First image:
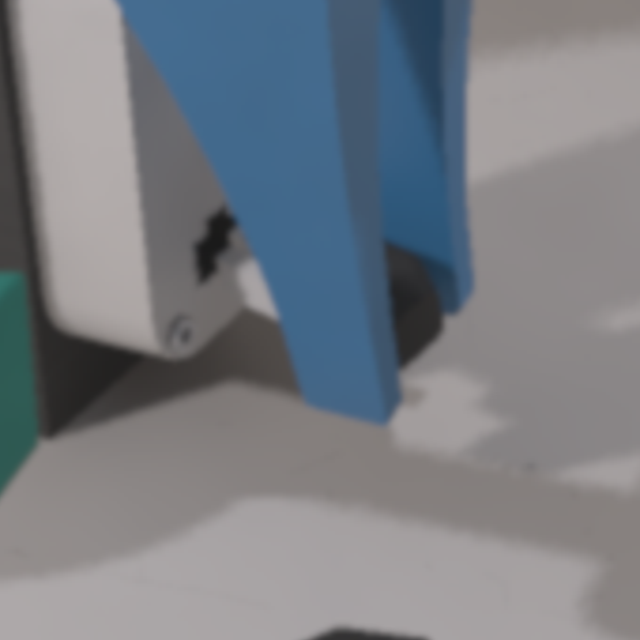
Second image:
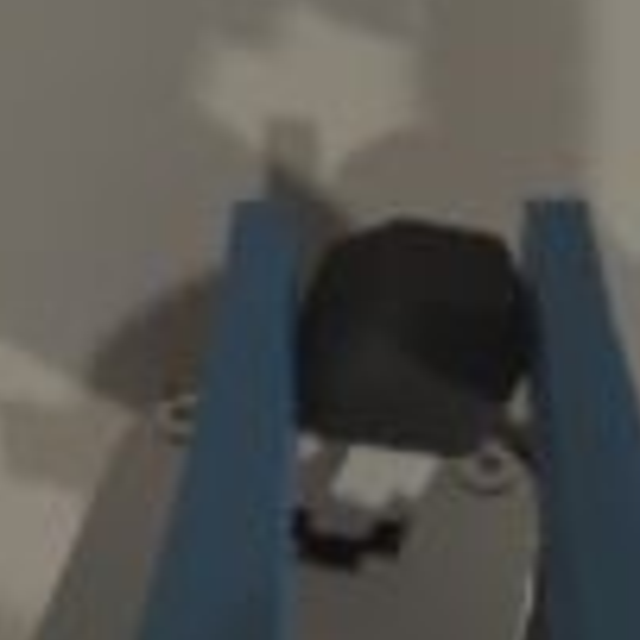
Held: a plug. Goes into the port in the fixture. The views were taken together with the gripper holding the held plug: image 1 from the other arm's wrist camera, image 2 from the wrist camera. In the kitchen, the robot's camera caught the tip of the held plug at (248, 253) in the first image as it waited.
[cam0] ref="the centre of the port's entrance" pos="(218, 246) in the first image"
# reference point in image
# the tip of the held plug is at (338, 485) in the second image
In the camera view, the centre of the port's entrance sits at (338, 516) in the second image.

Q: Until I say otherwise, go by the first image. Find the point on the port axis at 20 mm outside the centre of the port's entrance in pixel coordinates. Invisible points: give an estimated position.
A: (341, 274)

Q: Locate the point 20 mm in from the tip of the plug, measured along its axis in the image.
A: (350, 300)

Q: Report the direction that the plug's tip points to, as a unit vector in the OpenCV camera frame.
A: [-0.76, -0.27, 0.60]

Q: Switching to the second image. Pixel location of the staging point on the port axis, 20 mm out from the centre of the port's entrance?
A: (337, 382)

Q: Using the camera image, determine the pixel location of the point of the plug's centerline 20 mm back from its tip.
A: (403, 356)

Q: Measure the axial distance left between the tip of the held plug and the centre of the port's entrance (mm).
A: 5

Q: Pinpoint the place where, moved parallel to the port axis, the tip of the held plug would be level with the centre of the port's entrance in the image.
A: (338, 516)

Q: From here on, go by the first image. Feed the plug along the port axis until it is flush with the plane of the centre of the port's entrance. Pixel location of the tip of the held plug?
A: (219, 246)

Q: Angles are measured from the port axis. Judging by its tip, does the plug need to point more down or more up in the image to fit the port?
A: down

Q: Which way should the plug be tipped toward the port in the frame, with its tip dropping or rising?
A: dropping

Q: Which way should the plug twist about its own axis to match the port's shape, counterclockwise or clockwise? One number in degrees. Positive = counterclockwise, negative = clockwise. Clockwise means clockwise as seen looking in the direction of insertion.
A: -12.4

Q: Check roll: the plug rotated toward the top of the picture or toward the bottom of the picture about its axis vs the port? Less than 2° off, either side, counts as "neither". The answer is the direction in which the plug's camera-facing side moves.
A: Down

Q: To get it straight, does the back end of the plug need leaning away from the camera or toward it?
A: Away from the camera
